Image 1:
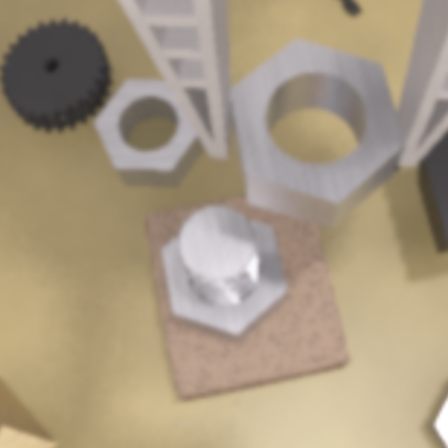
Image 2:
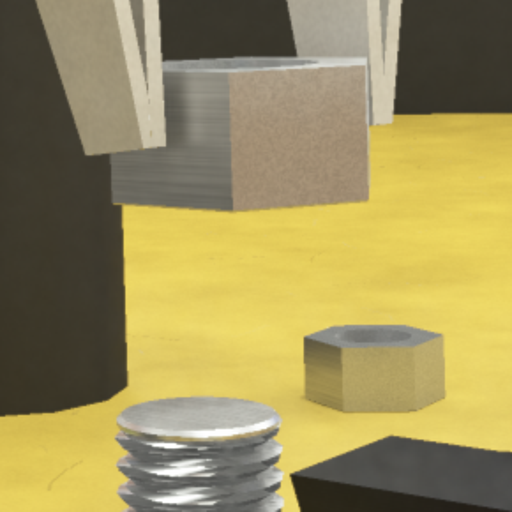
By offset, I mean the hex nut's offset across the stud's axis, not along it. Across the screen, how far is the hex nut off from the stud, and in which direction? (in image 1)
22.8 mm to the right
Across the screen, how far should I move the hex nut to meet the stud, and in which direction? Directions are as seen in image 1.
22.8 mm to the left
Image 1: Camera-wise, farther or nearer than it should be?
Farther
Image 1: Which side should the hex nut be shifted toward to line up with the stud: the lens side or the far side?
the lens side
